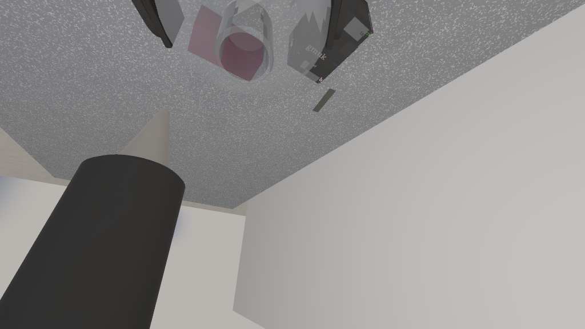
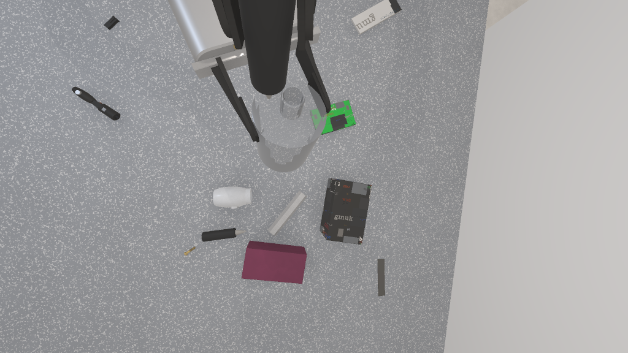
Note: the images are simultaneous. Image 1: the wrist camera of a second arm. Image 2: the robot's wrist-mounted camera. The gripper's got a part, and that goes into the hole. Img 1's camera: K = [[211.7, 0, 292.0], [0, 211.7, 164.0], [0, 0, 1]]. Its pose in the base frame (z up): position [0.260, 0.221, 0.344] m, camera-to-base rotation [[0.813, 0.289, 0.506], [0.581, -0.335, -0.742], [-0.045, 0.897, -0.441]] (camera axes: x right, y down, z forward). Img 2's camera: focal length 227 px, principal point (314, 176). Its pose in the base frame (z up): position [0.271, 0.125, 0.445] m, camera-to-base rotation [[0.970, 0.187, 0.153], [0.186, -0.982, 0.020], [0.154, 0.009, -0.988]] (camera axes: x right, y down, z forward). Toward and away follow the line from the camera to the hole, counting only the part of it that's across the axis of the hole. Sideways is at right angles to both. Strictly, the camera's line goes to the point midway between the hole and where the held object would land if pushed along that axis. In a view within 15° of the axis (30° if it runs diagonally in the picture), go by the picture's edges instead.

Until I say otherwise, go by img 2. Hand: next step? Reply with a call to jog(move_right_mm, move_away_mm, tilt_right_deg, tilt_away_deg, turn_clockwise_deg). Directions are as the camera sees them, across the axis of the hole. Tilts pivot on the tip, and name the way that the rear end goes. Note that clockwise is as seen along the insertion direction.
jog(14.9, 13.2, 0, 3, 0)
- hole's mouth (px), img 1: (244, 58)
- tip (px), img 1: (164, 111)
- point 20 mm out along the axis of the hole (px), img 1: (239, 103)
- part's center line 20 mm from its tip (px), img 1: (136, 183)
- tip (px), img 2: (268, 97)
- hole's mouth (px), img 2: (293, 96)
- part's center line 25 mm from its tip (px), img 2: (268, 72)
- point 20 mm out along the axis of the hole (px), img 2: (296, 78)
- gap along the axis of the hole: 1.65 cm
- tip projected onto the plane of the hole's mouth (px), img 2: (268, 110)
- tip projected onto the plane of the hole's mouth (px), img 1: (180, 74)

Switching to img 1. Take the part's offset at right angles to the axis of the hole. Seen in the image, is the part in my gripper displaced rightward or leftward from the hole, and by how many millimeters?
Leftward, 15.0 mm

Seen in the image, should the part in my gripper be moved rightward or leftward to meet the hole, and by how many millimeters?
Rightward, 15.0 mm
